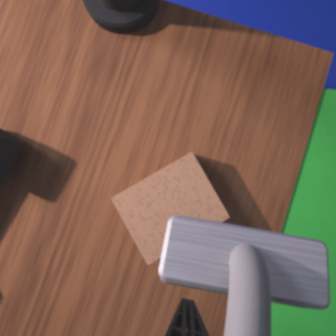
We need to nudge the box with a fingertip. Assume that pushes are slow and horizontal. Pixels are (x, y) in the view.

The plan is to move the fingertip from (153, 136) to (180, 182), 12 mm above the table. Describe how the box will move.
It slides, and turns clockwise by about 20° (seen from above).

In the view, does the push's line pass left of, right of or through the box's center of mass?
Right of it
